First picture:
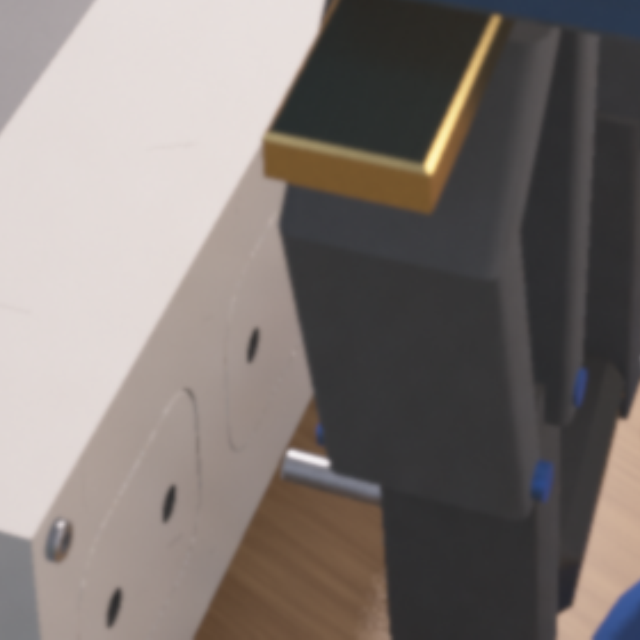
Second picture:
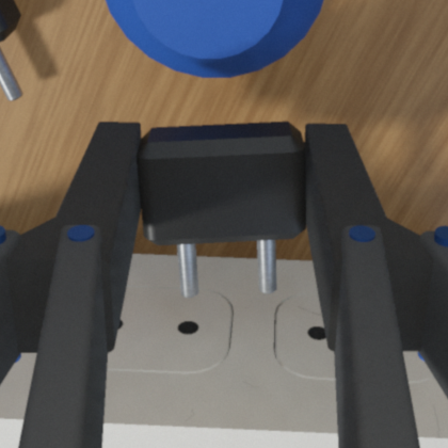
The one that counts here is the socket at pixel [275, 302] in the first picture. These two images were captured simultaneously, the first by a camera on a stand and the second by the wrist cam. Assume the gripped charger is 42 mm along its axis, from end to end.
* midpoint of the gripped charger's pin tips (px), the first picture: (303, 412)
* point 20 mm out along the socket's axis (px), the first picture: (406, 333)
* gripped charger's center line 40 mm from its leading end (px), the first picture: (587, 488)
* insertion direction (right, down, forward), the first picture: [-0.93, -0.15, 0.34]
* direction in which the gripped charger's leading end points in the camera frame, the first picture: [-0.95, -0.20, 0.25]
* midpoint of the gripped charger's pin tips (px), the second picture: (229, 292)
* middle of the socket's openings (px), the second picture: (150, 326)
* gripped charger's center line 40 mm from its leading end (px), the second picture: (220, 138)
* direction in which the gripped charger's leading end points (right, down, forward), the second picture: [0.04, 0.94, 0.34]
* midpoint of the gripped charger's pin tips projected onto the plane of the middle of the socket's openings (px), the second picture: (228, 328)
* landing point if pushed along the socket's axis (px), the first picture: (228, 393)

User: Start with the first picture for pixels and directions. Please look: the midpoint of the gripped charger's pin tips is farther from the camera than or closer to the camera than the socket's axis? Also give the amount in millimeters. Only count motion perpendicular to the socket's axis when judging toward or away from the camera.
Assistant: closer, 14 mm

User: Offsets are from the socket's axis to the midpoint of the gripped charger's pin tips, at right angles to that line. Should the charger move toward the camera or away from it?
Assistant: away

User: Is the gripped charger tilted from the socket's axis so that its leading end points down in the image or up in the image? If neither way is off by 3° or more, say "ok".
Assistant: ok

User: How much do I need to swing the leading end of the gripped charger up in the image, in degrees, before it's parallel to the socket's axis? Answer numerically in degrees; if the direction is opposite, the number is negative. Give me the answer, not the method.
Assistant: -1

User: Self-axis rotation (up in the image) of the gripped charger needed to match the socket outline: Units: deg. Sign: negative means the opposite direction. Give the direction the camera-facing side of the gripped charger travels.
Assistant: 4

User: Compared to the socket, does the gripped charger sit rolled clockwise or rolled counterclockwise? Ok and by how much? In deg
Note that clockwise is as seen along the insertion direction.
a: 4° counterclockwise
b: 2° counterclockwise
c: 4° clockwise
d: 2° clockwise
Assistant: a

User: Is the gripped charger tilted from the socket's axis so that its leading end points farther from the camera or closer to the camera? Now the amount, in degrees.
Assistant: closer, 6°

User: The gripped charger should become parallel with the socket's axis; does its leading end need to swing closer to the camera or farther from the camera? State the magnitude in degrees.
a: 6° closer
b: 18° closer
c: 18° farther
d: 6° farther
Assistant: d

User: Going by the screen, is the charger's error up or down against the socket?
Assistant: The error is down on the screen.

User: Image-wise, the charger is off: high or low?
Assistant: Low

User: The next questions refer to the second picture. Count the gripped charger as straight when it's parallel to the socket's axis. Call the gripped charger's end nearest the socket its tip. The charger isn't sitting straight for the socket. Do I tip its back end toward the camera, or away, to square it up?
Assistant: Toward

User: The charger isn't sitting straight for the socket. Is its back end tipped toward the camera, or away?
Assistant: Away

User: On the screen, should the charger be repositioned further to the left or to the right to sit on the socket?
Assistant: It should be repositioned further to the left.
